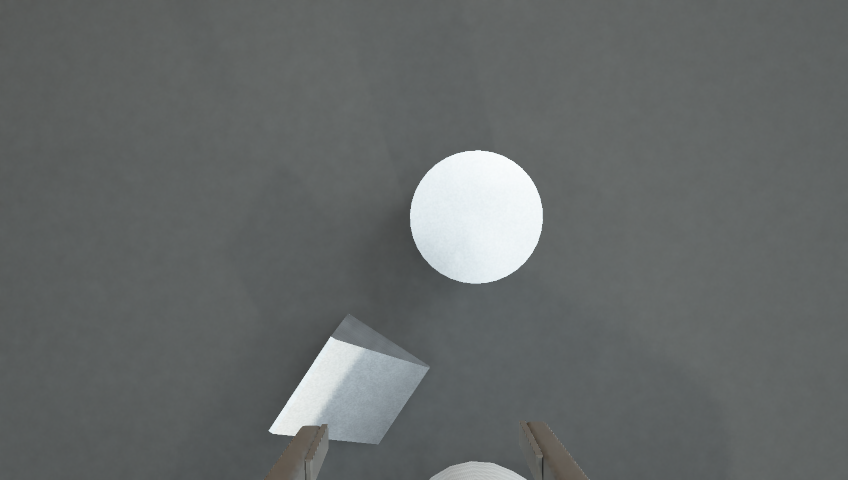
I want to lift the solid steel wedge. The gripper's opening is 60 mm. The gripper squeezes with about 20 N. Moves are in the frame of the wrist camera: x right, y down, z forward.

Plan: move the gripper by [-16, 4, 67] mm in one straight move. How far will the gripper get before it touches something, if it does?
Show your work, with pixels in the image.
Path of the gripper's tip: [423, 433] to [388, 383]
Height above the table: 74 mm to 8 mm
After 34 mm, a finger hits the solid steel wedge at [306, 399].
Answer: About 34 mm

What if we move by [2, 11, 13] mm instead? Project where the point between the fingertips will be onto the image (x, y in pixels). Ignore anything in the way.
[430, 450]

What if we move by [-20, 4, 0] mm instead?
[361, 446]

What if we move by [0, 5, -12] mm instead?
[422, 465]
